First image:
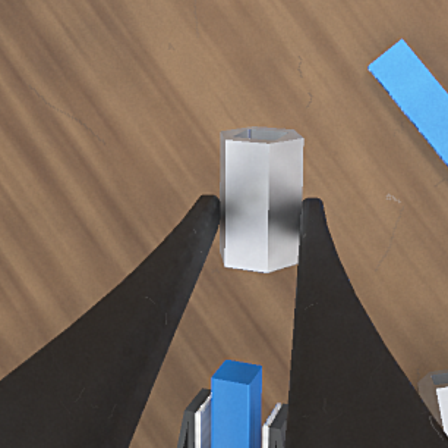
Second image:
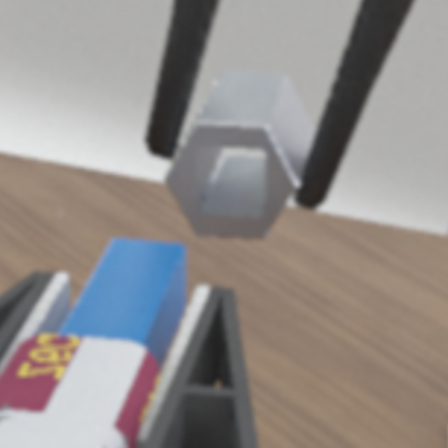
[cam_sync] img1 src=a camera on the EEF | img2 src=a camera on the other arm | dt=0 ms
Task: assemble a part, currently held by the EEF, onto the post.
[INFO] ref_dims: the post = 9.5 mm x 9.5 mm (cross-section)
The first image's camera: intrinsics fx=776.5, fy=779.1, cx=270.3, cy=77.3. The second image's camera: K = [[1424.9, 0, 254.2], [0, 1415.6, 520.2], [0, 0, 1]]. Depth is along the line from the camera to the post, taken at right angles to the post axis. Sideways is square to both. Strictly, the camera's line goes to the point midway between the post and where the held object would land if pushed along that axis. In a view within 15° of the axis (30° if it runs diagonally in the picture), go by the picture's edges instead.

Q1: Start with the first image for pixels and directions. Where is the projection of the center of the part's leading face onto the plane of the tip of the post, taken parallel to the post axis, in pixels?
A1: [258, 382]
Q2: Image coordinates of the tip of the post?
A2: [237, 371]
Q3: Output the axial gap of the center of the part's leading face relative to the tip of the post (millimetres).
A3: 29.6
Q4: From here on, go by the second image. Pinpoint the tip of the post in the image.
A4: [148, 276]
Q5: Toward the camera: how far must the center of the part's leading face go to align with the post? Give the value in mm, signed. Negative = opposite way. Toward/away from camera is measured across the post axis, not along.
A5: -5.2
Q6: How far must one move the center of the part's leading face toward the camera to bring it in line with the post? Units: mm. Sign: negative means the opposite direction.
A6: -5.2
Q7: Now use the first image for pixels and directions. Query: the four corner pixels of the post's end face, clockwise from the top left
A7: [225, 359], [262, 365], [249, 385], [210, 377]
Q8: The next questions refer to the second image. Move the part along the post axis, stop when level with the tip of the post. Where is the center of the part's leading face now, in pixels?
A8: [198, 258]
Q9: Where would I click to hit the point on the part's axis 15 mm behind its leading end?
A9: [243, 150]
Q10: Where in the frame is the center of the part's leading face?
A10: [230, 182]
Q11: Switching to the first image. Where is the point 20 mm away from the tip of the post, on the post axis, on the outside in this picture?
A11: [237, 290]
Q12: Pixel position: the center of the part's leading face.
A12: [259, 257]
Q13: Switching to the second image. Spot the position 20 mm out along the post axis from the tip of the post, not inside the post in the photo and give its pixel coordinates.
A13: [174, 222]
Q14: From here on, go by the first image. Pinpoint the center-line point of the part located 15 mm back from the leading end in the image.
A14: [260, 192]
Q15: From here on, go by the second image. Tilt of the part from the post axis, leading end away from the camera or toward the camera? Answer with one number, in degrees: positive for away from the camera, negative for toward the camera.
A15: 0.0
